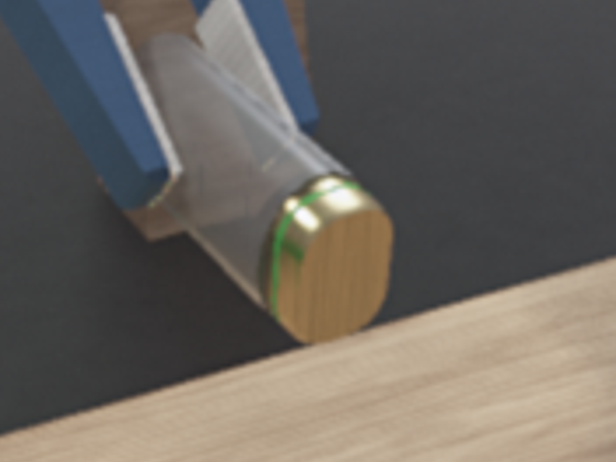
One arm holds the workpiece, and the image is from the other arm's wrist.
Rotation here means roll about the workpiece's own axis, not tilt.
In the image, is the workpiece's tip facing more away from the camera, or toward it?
Toward
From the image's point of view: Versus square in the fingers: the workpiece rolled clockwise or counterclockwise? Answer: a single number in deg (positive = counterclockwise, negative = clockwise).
0.0
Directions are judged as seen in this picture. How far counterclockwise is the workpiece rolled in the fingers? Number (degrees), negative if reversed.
0.0
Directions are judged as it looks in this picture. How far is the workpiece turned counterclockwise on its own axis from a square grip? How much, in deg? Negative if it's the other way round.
0.0
